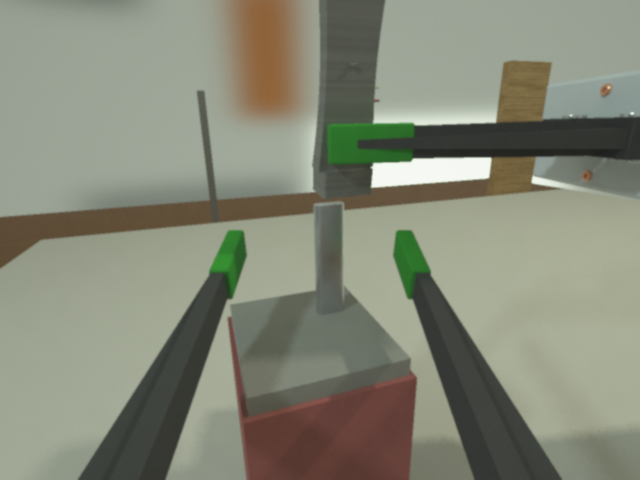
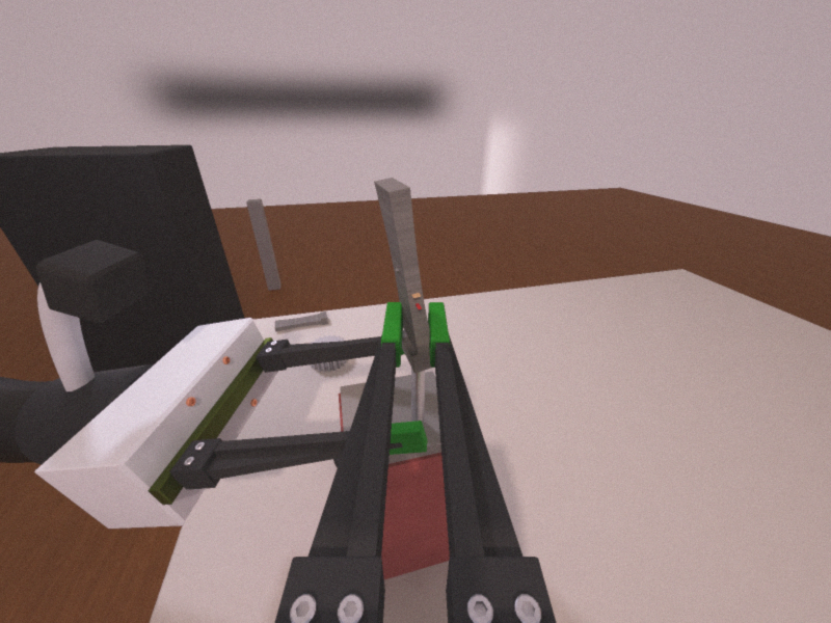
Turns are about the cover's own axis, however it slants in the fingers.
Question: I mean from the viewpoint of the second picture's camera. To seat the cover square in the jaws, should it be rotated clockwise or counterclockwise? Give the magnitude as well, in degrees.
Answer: 18 degrees clockwise
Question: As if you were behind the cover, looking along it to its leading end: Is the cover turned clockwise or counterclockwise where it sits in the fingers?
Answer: Counterclockwise
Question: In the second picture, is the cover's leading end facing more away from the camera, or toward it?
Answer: Away
